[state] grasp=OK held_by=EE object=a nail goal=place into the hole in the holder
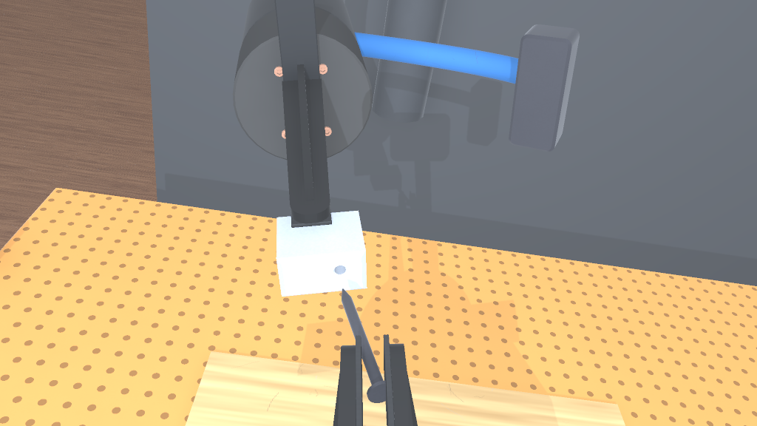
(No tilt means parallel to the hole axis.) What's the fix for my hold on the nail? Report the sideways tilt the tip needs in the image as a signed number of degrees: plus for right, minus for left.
9°
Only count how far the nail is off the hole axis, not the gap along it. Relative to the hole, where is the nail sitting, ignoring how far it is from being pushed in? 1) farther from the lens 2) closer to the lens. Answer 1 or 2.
2
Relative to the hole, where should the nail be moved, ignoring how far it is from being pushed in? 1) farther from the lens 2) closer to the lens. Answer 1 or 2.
1
